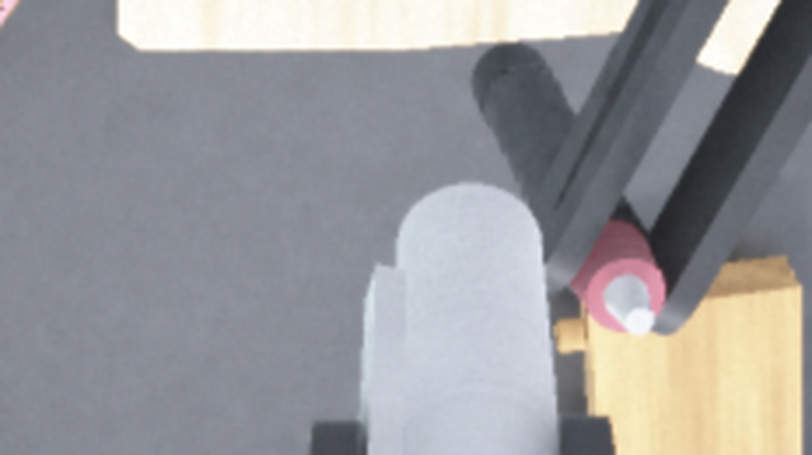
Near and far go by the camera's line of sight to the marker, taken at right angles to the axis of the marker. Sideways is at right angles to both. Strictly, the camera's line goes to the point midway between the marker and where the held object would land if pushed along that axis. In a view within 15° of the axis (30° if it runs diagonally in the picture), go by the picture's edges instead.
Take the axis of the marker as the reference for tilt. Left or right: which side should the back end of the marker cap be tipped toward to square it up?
Right
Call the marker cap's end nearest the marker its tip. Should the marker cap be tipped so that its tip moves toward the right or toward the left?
Its tip should move toward the left.
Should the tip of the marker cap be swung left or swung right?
It should be swung left.
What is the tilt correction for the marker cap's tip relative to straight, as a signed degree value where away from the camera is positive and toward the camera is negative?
+3.9°
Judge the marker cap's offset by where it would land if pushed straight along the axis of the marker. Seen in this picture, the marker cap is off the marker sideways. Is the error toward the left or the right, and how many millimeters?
Toward the left, 11 mm
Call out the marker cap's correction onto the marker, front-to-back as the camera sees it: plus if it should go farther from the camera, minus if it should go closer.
+20 mm
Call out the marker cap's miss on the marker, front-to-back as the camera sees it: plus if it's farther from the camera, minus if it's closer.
-20 mm
